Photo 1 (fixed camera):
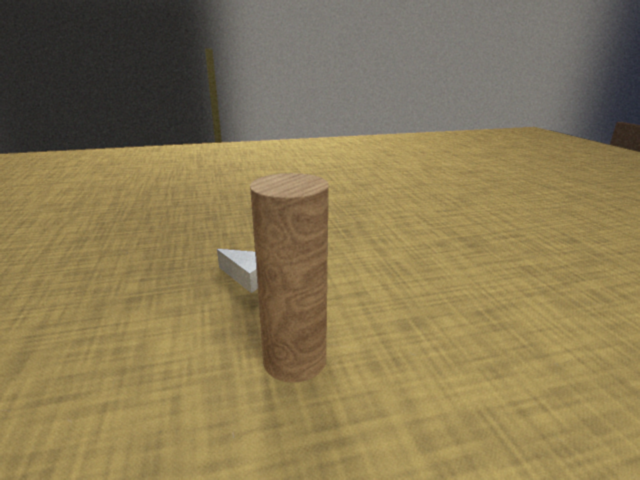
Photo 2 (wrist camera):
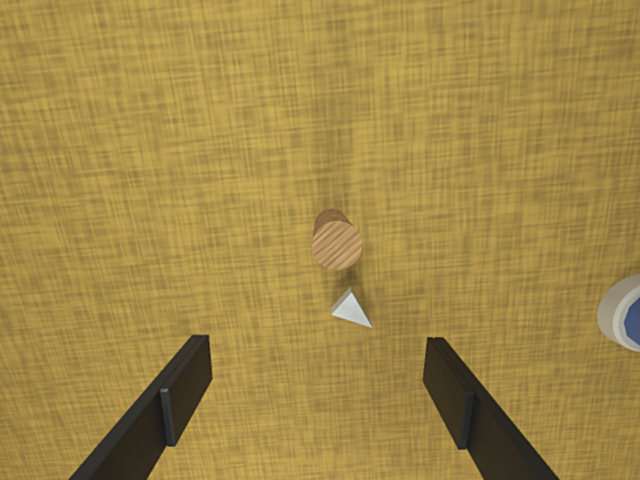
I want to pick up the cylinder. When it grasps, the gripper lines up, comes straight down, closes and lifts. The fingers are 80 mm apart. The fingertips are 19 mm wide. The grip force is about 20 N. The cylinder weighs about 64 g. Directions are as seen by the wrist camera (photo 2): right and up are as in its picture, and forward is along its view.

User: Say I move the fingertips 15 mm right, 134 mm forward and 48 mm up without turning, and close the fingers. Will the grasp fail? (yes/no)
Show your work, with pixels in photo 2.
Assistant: Open fingertips: [291, 235] and [381, 236]
Their height above the table: 60 mm
Way in: clear.
The fingers overlap it by 45 mm from their tips.
Width at the pads: 35 mm
Once gripped, the pads press on it head-on.
Weight: about 64 g
Center of mass: [333, 232], 2 mm horizontally from the middle of where it's gripped
The pads can hold that.
Answer: no
